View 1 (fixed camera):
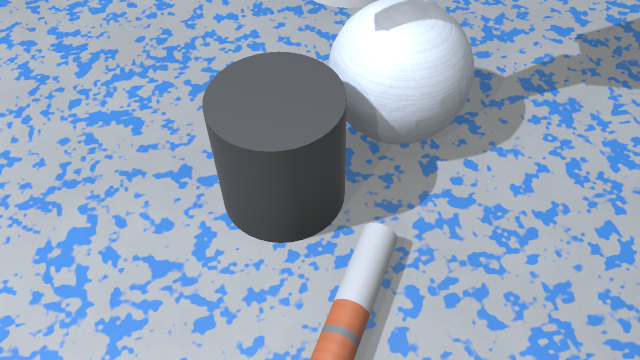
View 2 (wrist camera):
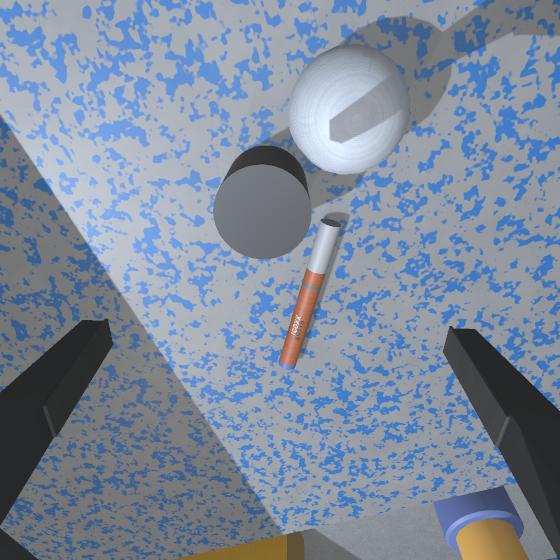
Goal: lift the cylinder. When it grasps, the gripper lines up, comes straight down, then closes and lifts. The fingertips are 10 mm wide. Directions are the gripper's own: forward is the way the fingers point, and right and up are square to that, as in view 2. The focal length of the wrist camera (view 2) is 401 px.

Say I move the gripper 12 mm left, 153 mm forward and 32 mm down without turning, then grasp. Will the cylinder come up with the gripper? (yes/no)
no

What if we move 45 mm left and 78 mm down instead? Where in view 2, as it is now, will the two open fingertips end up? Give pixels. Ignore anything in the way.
[35, 482] and [297, 487]

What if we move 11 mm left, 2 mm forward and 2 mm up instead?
[80, 322] and [411, 330]

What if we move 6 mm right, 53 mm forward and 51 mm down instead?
[181, 353] and [398, 358]

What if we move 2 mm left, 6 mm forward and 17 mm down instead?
[120, 361] and [424, 368]
